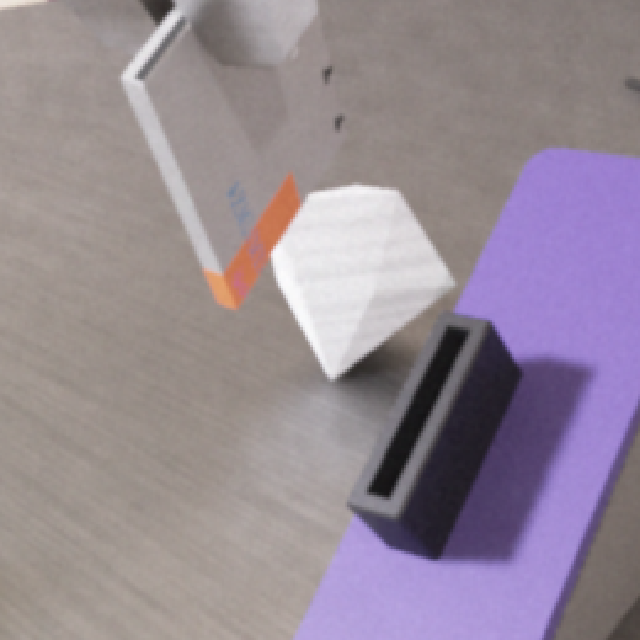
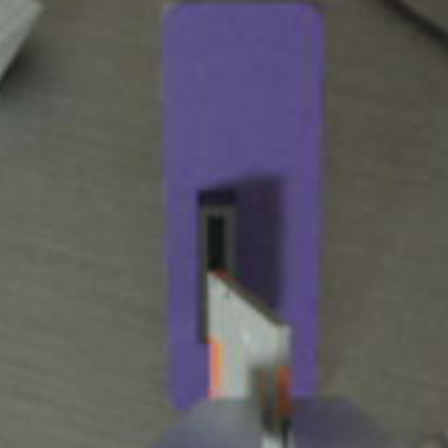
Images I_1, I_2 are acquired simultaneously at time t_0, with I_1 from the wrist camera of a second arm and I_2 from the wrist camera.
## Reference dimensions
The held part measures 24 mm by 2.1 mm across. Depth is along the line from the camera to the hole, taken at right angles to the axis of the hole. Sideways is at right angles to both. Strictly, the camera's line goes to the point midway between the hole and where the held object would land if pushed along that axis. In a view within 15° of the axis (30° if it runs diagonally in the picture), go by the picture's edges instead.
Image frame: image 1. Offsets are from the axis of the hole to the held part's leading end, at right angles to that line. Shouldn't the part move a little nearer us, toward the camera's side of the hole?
Yes
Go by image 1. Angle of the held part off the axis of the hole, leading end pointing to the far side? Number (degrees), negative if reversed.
11.5
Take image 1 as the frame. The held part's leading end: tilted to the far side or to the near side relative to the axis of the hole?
far side
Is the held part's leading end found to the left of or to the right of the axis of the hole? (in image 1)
right
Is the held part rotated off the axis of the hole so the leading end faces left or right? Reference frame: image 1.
left
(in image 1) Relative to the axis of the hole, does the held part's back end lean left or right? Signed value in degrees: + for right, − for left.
12.3
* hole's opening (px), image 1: (419, 409)
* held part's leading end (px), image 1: (285, 217)
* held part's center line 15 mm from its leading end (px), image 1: (255, 119)
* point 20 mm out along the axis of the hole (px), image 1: (354, 325)
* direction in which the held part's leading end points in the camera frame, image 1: [-0.01, 0.48, 0.88]
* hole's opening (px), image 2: (216, 276)
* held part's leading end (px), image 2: (215, 342)
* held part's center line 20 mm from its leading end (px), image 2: (253, 382)
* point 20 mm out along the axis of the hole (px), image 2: (216, 311)
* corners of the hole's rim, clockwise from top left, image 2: (206, 215), (225, 215), (225, 335), (207, 335)
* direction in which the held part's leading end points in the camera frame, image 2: [-0.27, -0.06, 0.96]
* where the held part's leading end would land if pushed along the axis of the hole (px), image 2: (216, 270)
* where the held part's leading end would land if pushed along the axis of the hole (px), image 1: (424, 399)
